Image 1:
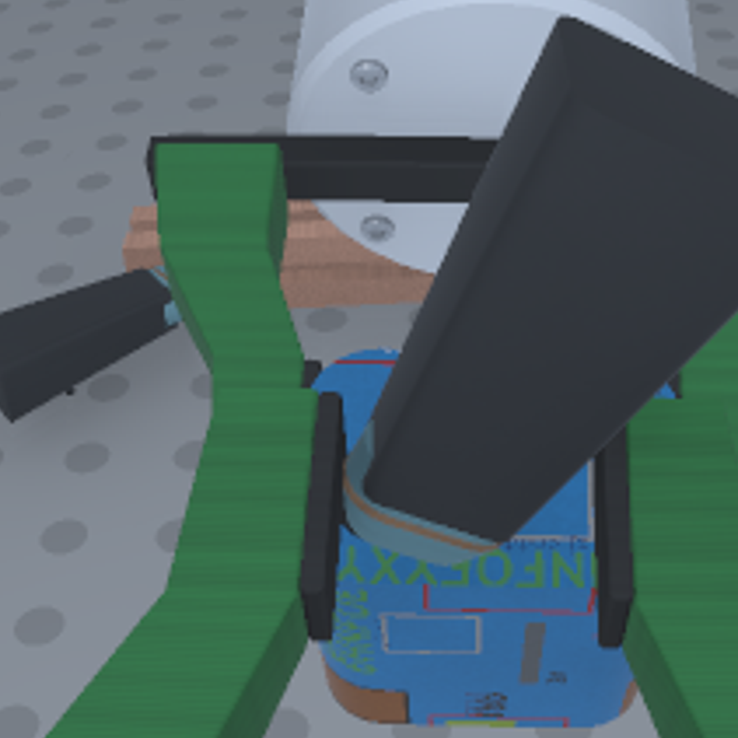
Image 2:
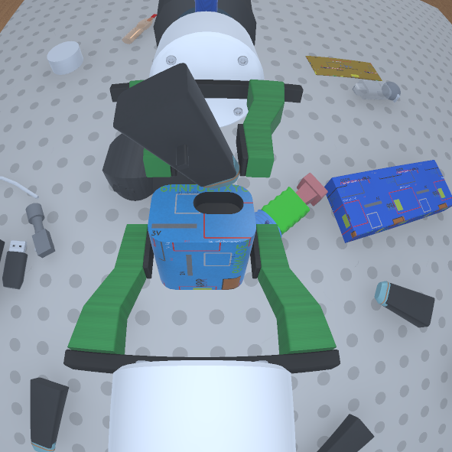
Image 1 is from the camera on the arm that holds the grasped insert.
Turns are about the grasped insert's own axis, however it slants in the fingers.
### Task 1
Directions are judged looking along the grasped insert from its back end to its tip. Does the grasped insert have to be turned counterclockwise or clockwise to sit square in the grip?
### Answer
clockwise
